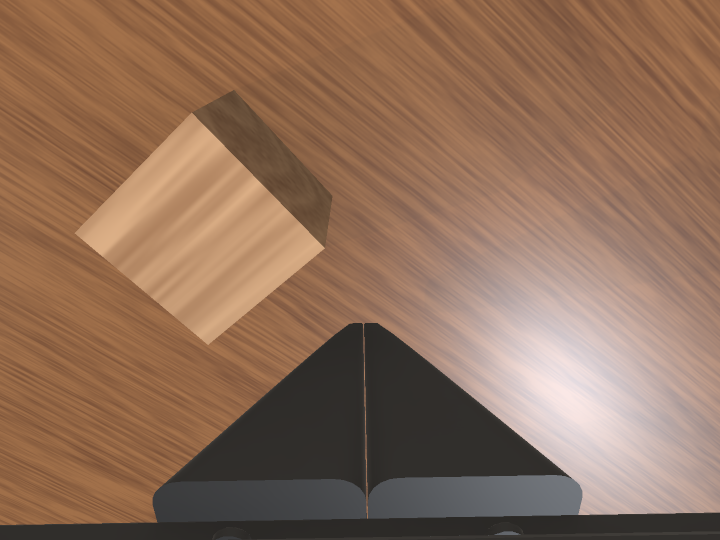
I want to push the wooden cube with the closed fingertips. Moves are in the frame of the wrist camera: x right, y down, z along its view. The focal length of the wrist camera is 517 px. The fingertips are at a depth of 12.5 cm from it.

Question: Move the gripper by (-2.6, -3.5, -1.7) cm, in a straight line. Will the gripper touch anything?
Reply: Yes.
